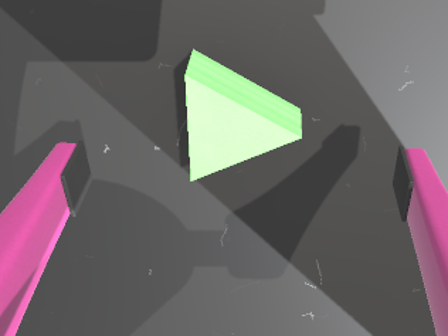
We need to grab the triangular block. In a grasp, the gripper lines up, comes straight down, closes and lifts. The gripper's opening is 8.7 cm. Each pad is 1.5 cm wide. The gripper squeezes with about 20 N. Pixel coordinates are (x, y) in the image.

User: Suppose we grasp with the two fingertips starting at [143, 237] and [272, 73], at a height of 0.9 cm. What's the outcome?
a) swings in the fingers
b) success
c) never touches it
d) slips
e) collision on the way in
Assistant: b
